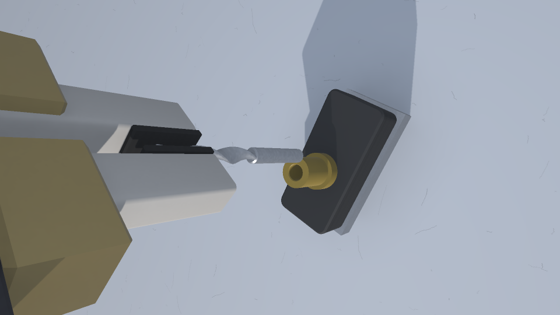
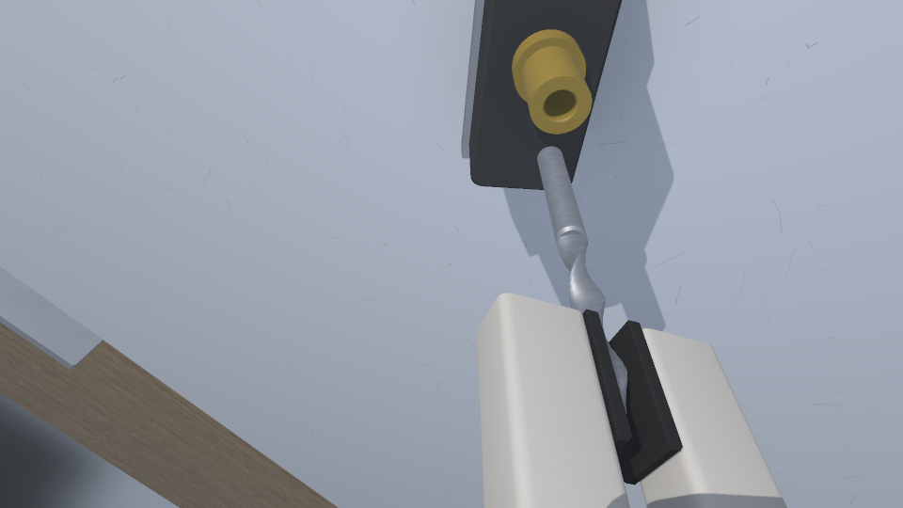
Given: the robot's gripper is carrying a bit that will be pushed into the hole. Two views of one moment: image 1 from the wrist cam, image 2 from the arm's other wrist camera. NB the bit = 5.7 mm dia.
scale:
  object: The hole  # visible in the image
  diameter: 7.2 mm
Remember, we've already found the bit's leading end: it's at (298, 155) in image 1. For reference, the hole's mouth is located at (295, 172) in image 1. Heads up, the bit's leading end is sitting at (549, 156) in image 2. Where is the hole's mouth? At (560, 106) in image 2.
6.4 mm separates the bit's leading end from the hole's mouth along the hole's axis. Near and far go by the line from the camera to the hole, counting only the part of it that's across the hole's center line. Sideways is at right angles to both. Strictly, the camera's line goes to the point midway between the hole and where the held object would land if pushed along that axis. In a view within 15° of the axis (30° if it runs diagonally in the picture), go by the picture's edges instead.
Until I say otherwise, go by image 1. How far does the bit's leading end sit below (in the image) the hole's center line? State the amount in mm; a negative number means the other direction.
-7.2
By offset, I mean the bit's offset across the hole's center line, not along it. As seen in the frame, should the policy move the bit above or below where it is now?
Below
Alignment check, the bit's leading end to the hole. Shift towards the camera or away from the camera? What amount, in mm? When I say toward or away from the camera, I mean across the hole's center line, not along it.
6.0 mm away
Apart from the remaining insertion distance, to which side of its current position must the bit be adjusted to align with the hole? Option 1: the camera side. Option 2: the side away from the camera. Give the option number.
2
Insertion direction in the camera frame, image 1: [0.59, 0.01, 0.80]
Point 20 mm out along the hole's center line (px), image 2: (576, 152)
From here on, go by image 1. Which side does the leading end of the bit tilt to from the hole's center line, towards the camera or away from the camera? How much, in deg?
0°
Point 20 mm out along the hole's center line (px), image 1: (266, 174)
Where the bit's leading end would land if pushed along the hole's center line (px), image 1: (306, 155)
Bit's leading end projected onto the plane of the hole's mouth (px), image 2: (545, 141)
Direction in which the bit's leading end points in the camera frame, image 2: [0.00, -0.67, 0.75]
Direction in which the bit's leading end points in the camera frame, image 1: [0.59, 0.00, 0.80]
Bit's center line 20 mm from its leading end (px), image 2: (563, 208)
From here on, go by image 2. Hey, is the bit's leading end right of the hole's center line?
No
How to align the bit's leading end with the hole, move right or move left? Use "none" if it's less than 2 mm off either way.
Right
